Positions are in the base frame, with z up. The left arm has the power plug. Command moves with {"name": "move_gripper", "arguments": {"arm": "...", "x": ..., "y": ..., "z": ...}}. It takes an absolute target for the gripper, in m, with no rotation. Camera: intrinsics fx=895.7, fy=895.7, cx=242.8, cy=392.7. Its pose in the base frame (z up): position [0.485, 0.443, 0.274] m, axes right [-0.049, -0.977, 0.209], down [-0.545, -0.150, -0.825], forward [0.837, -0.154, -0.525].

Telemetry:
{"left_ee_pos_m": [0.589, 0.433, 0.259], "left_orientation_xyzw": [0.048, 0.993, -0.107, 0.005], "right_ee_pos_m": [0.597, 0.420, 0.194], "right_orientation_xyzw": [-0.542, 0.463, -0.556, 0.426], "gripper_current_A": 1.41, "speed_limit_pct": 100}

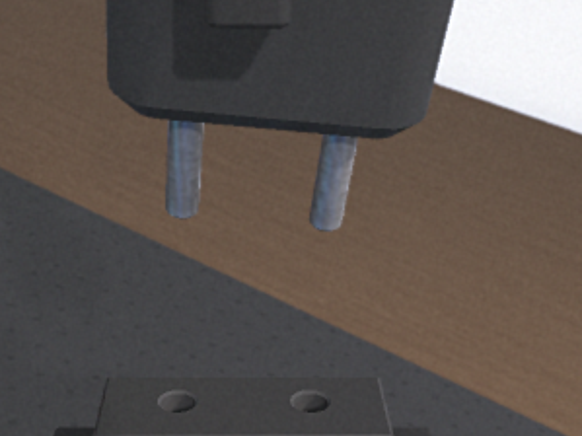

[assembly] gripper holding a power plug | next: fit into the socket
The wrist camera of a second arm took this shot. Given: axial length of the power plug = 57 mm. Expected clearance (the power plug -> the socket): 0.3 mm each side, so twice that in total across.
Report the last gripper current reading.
1.41 A

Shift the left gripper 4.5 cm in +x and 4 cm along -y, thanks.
{"name": "move_gripper", "arguments": {"arm": "left", "x": 0.634, "y": 0.393, "z": 0.259}}
